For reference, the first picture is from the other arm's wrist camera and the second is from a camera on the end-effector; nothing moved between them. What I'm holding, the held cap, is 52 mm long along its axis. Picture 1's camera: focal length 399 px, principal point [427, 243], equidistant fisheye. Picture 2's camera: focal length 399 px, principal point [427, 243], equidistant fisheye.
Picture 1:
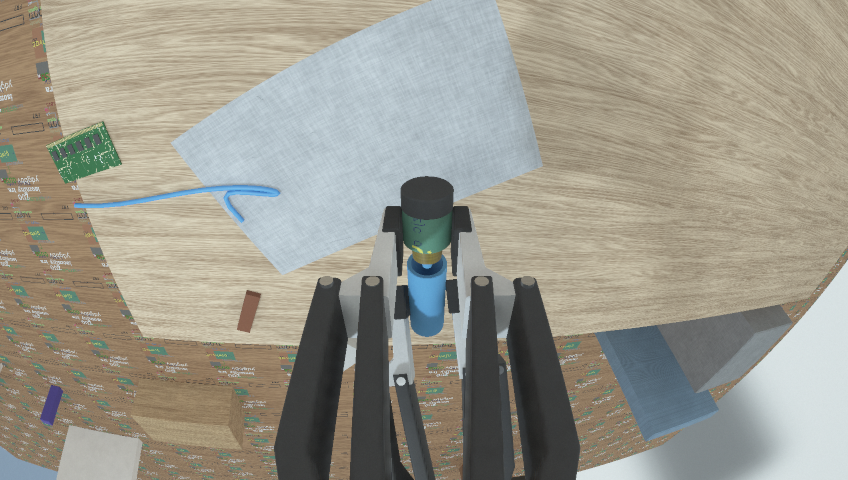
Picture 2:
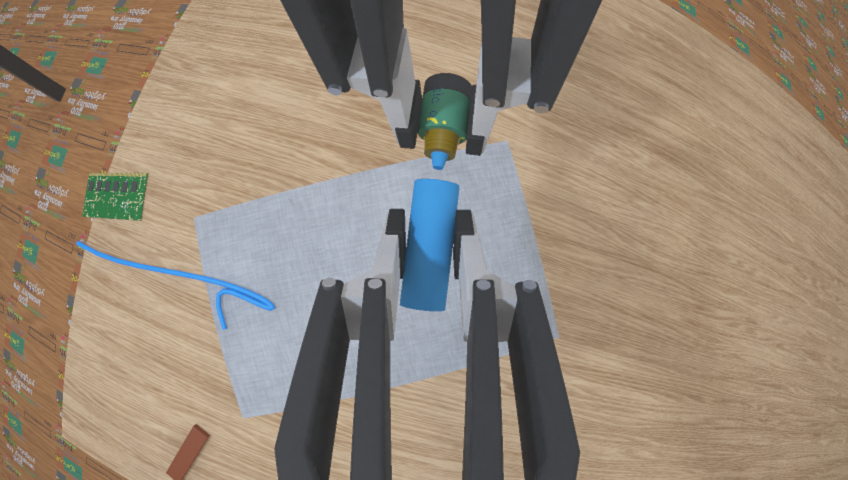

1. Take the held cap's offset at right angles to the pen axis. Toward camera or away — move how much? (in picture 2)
6.9 mm toward the camera.
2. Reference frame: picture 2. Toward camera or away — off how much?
6.9 mm away from the camera.
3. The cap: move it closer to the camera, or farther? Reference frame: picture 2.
Closer
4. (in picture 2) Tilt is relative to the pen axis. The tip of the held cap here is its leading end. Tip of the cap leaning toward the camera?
Yes
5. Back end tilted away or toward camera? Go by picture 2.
away
